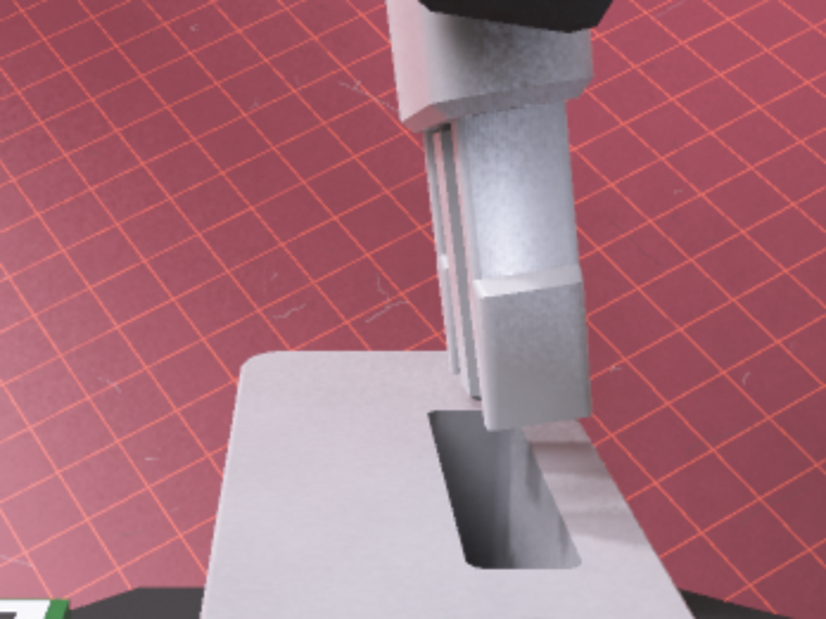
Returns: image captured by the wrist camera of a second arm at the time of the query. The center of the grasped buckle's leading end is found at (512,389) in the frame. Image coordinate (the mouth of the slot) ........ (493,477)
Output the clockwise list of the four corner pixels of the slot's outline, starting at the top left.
(426,410), (513,410), (585,569), (467,569)

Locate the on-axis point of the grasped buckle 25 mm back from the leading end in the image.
(475,39)

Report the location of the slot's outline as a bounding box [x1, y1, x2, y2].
[426, 410, 585, 569]

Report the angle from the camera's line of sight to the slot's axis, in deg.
70.0°

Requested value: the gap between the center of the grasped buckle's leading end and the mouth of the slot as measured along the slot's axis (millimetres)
4.9 mm

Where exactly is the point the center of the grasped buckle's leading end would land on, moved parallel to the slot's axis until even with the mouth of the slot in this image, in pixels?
(507,450)

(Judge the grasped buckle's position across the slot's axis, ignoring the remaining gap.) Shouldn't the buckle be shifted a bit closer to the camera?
Yes

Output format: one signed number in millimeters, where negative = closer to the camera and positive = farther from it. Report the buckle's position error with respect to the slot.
6.4

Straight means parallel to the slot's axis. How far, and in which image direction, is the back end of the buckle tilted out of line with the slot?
9.8° to the left

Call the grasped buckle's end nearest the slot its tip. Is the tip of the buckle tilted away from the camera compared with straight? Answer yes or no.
no

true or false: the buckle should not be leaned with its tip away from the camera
false
